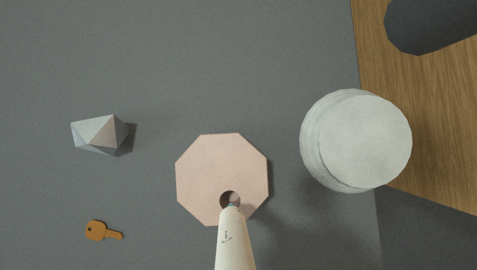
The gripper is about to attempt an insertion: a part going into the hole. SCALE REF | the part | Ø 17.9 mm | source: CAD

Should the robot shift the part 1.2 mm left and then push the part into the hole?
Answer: Not yet. Tilt the part's tail end 3° left, pivoting on its leading end. Then make that move, and guide it straight in.
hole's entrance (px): [230, 201]
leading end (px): [231, 203]
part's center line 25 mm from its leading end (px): [231, 213]
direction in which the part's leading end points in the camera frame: [-0.05, 0.00, 1.00]
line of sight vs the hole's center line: 15°
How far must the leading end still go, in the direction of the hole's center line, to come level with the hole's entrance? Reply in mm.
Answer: Can't tell exactly when looking along the axis: probably 0 to 23 mm. A look from the side would help.
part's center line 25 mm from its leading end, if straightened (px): [230, 213]
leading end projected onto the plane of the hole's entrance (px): [231, 200]
